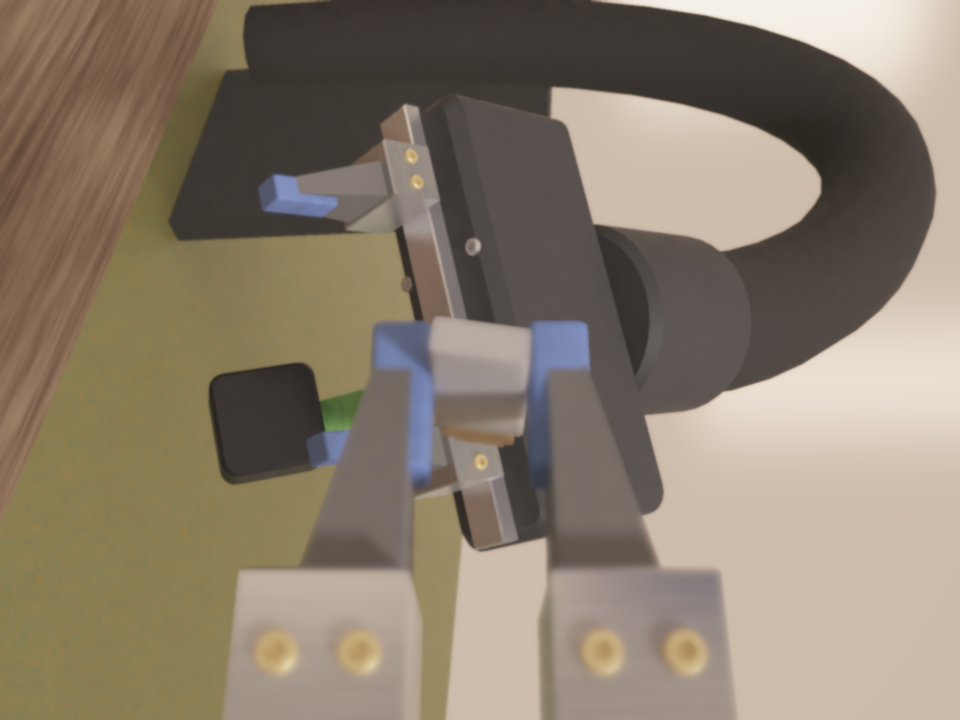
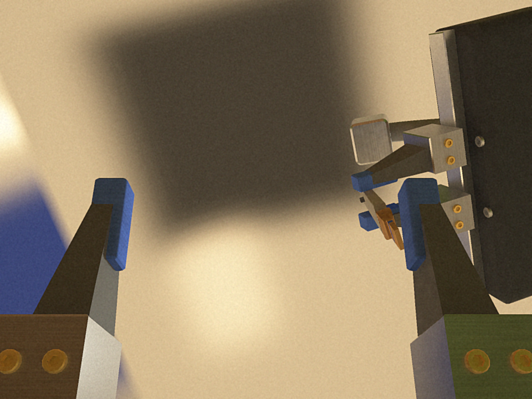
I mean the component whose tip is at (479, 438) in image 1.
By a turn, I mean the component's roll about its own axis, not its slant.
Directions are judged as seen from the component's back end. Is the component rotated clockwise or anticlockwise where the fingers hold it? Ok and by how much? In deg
8° clockwise
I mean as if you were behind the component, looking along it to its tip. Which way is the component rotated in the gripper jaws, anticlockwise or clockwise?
clockwise
